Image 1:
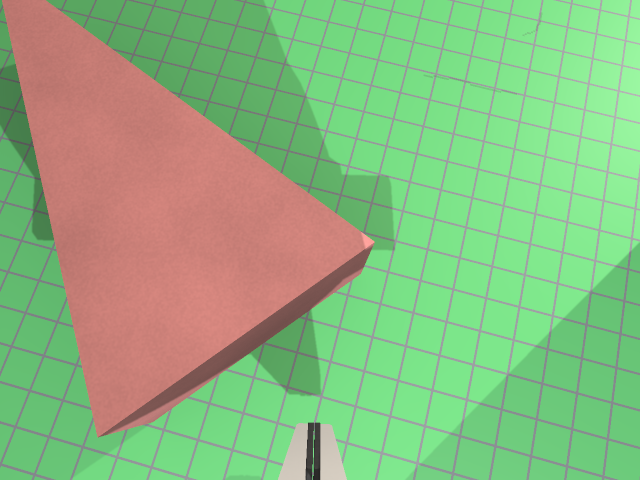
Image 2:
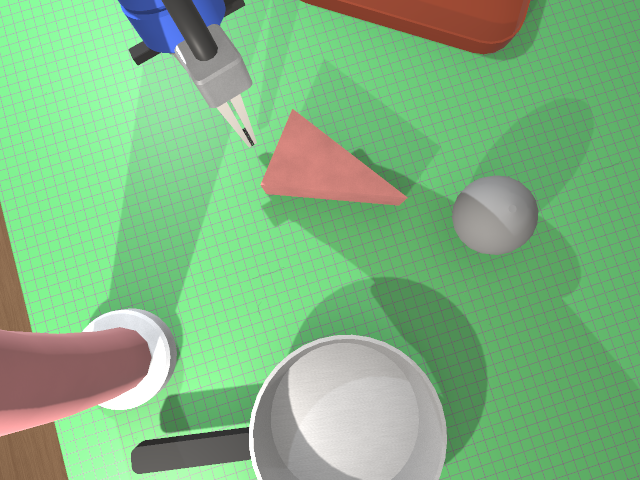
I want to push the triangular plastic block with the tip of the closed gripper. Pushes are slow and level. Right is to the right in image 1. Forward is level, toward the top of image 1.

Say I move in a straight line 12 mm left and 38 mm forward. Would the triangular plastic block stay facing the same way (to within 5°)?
No

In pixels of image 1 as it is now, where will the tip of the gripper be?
(274, 289)

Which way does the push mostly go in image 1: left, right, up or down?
up
